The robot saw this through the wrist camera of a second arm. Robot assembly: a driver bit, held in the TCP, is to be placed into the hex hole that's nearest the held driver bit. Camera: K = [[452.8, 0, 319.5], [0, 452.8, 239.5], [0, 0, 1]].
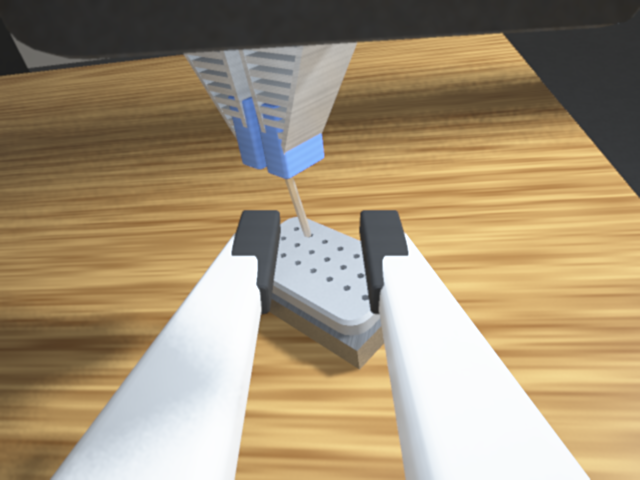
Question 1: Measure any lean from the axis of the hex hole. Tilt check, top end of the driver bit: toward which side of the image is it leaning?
Left
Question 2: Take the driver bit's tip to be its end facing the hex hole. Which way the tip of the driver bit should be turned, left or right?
It should be turned to the left.
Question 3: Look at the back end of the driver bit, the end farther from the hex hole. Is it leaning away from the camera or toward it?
Toward it
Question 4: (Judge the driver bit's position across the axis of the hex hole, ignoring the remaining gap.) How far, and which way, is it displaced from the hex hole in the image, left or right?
1 mm right
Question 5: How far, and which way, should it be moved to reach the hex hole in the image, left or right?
1 mm left
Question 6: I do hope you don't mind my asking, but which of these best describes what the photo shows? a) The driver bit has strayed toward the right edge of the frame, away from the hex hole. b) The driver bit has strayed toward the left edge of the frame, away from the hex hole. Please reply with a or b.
a
